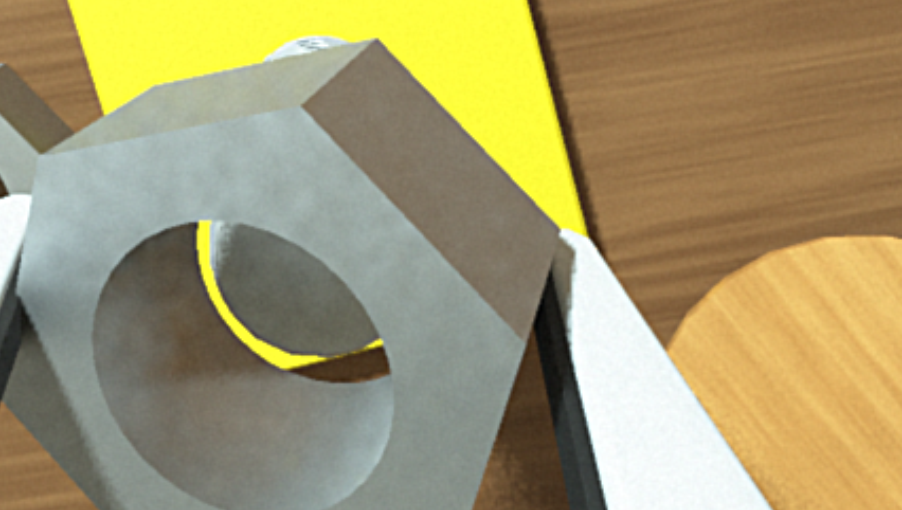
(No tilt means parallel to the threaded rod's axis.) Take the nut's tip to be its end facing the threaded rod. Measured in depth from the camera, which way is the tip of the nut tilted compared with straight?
Toward the camera

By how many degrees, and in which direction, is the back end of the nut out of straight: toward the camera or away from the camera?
5°, away from the camera

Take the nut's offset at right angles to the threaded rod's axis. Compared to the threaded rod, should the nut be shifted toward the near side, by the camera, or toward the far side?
Toward the far side, 6 mm.

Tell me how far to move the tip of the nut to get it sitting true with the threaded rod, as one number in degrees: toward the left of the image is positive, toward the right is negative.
18°

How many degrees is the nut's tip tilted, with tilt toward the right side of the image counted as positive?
18°
